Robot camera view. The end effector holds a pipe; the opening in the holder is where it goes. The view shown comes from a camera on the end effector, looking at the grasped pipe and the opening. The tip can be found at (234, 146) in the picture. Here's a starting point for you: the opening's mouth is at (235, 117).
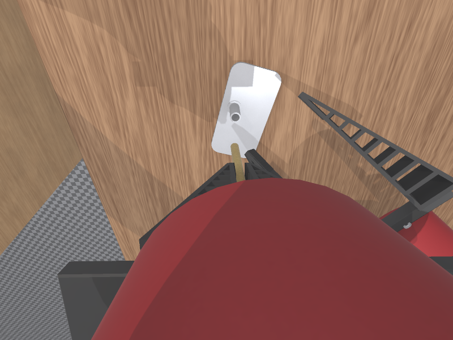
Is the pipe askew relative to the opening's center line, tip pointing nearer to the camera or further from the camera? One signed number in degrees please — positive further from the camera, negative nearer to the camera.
4
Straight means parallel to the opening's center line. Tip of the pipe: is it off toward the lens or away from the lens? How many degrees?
Away from the lens, 4°
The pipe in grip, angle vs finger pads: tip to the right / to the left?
left
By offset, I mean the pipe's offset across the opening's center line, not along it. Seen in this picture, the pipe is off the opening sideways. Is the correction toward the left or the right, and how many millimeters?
Toward the right, 3 mm
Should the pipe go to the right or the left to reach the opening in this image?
The right
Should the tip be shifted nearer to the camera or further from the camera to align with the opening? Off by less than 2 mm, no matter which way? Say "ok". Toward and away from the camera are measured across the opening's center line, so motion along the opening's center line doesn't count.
nearer
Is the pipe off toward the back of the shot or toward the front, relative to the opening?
Toward the back
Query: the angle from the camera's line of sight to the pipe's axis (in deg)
26
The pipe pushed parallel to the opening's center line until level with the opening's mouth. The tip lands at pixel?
(233, 130)
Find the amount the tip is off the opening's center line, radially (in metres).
0.013
